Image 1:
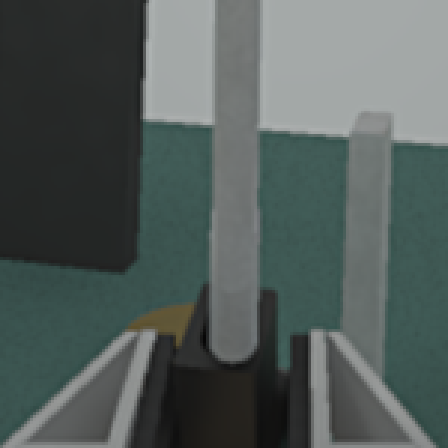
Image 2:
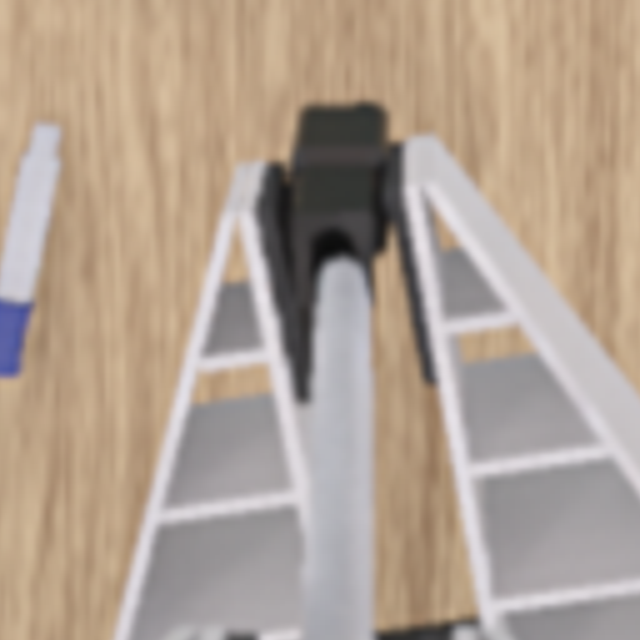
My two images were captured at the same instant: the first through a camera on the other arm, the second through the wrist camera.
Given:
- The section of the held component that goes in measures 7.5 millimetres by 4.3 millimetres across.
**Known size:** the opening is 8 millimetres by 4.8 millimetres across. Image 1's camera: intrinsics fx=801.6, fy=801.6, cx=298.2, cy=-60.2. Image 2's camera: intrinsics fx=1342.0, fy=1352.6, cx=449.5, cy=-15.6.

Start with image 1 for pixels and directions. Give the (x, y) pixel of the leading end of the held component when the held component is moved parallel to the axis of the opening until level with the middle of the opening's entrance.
(234, 345)
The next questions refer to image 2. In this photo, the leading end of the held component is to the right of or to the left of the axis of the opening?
Right
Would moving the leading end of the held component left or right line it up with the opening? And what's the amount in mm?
Left, 2 mm
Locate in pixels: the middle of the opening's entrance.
(333, 260)
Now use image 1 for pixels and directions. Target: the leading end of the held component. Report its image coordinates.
(234, 333)
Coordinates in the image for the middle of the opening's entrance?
(228, 324)
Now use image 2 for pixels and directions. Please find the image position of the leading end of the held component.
(345, 290)
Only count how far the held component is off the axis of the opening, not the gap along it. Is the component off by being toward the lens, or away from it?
Away from the lens, 2 mm.
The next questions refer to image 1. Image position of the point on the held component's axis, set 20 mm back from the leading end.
(237, 149)
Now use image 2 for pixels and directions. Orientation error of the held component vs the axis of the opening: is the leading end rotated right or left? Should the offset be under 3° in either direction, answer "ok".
ok
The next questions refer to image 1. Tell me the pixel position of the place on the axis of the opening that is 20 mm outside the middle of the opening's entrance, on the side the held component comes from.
(221, 148)
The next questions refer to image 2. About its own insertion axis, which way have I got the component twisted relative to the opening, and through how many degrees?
Counterclockwise, through 10.2 degrees.
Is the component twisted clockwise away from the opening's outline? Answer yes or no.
No
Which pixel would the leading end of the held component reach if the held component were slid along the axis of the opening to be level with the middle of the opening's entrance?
(346, 282)
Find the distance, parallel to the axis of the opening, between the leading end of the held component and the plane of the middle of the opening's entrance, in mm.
2 mm
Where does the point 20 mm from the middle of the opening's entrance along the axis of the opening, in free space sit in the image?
(320, 384)
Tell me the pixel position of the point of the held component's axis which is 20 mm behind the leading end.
(343, 415)
